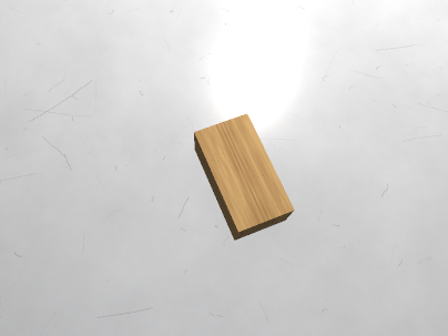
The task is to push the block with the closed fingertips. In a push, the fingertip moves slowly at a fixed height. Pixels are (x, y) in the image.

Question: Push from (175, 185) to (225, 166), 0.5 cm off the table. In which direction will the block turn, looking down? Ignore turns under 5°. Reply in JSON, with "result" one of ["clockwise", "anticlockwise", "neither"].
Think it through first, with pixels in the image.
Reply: In the image, it goes mostly right.
The center of mass is at (240, 177). Projected to the push's height, it's at (239, 181).
The push's line passes above the center of mass.
Pushing right, above the center of mass, turns it clockwise.
Answer: {"result": "clockwise"}
